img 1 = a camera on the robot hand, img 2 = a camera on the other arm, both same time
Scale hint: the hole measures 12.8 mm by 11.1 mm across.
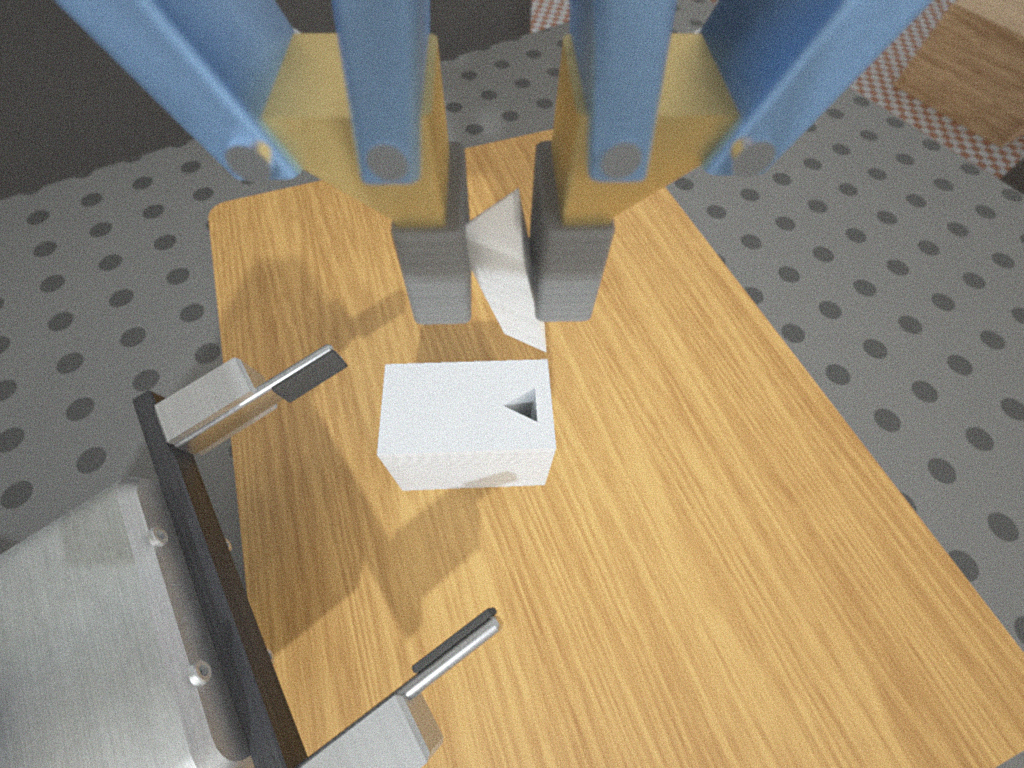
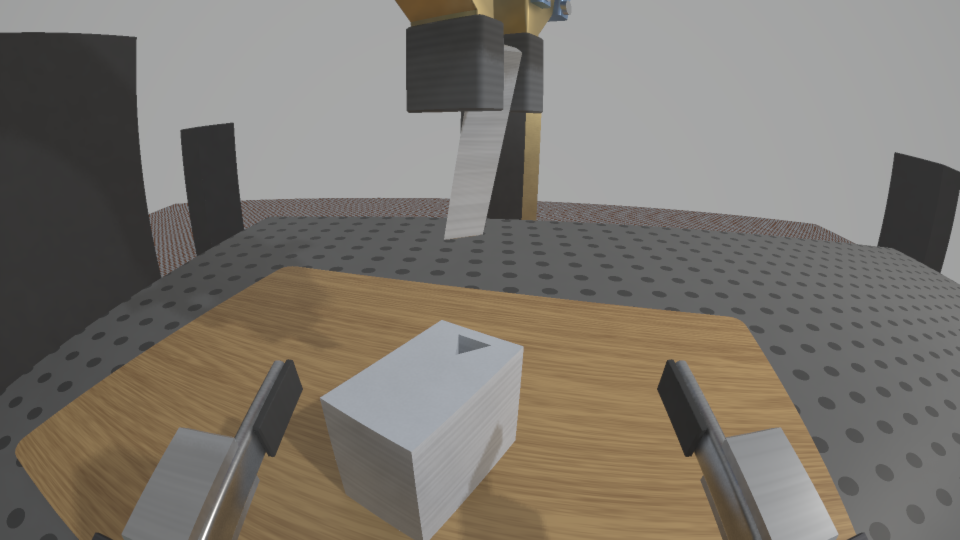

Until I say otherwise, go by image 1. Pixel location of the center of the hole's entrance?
(525, 405)

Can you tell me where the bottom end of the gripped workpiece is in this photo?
(531, 331)

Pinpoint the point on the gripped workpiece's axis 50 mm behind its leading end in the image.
(501, 239)

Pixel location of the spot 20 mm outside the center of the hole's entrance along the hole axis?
(528, 375)

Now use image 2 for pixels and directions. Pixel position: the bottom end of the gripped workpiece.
(458, 232)

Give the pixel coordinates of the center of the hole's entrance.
(468, 344)

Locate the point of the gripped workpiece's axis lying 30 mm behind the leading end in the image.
(475, 136)

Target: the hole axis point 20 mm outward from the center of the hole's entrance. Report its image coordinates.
(469, 287)

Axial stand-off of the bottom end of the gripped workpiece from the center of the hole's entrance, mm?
36.7 mm

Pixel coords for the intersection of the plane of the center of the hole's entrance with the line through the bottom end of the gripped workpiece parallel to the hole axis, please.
(458, 340)

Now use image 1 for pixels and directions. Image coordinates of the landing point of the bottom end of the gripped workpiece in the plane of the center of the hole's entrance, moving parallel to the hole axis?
(524, 394)

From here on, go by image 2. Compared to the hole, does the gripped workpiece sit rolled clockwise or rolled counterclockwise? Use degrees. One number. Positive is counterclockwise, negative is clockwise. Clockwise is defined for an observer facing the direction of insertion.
-1

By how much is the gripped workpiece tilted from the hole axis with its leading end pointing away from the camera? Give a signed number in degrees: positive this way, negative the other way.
18

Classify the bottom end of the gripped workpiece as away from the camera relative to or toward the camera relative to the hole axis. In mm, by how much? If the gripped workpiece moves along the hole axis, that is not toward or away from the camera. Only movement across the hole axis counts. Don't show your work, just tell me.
away, 2.4 mm

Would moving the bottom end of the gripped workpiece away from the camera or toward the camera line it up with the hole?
toward

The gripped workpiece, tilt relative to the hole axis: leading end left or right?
left

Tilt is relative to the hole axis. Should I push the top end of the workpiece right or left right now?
Left

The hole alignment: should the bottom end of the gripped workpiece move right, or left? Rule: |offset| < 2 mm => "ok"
right
